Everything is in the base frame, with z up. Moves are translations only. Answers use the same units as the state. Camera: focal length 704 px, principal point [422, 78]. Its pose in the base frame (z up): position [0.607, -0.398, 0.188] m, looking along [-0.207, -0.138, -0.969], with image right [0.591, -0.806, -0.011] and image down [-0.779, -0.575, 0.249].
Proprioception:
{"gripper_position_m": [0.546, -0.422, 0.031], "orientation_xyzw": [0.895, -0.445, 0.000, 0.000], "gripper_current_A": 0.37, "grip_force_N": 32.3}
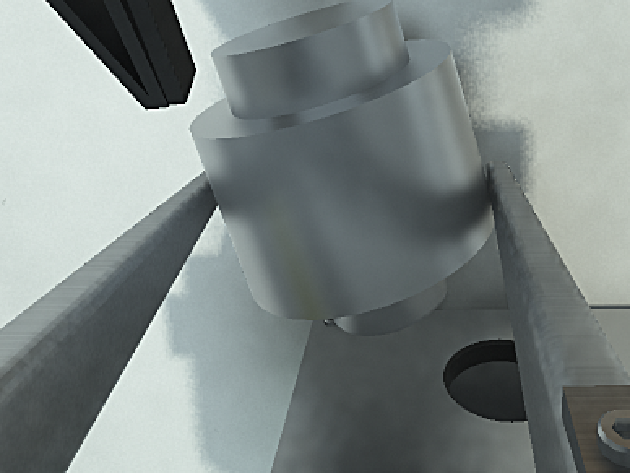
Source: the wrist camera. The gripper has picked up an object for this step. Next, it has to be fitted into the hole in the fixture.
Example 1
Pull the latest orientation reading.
[0.895, -0.445, 0.000, 0.000]

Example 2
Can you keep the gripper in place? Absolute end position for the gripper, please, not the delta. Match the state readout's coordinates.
[0.546, -0.422, 0.031]

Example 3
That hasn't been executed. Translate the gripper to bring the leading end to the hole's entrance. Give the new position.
[0.543, -0.459, 0.027]
